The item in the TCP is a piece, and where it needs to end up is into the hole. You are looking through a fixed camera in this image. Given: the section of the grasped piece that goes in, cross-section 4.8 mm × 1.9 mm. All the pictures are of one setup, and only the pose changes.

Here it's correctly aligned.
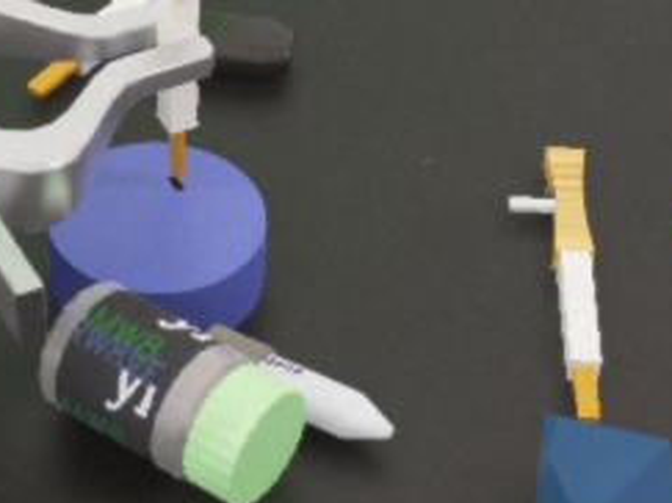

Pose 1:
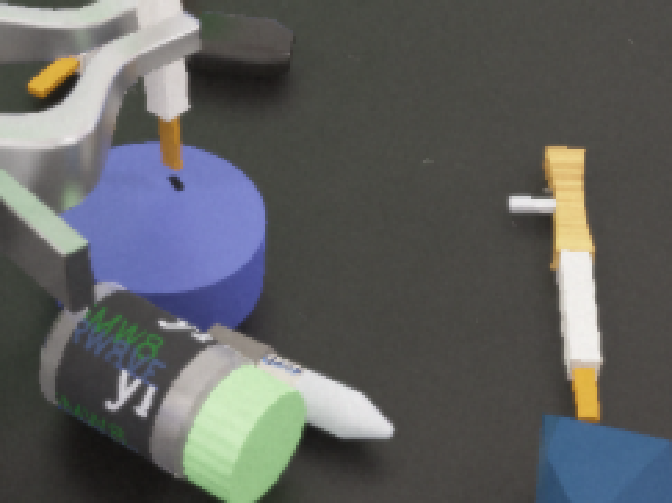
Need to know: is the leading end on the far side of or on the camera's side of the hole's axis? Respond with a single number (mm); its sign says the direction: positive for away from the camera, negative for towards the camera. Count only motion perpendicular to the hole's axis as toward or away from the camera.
0

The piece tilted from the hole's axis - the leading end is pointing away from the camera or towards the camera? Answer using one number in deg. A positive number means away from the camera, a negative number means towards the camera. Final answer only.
-6

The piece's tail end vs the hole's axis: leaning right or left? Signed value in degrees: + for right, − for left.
-4

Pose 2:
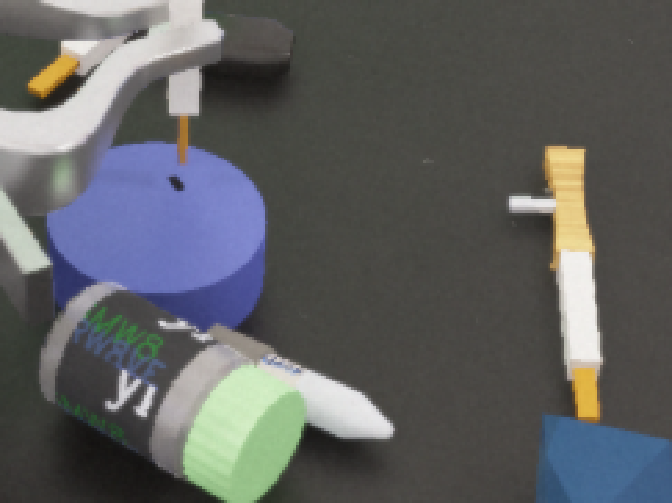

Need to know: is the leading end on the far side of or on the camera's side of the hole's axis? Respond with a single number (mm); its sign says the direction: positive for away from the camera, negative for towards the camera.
1

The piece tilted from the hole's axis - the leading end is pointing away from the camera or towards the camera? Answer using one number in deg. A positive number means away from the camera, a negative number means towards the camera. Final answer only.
0

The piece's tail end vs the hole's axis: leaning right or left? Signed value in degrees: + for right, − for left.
1

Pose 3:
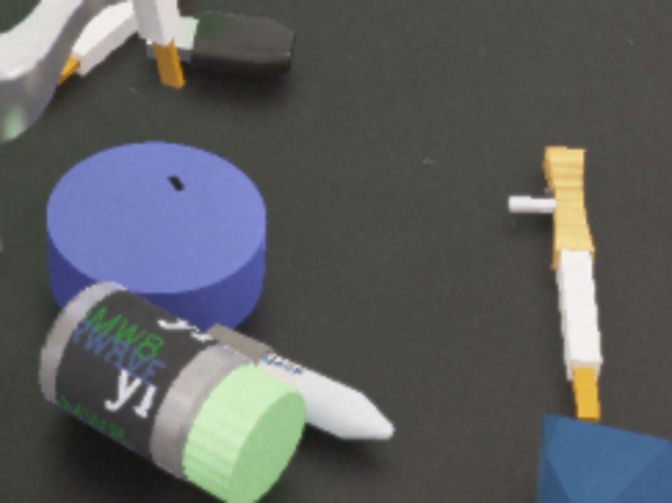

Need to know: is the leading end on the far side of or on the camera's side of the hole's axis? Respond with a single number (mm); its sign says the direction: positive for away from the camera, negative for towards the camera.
3

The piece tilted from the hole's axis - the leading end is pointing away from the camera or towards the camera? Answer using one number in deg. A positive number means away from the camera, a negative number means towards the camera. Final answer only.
6

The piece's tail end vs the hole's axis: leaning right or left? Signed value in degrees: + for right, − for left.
-10
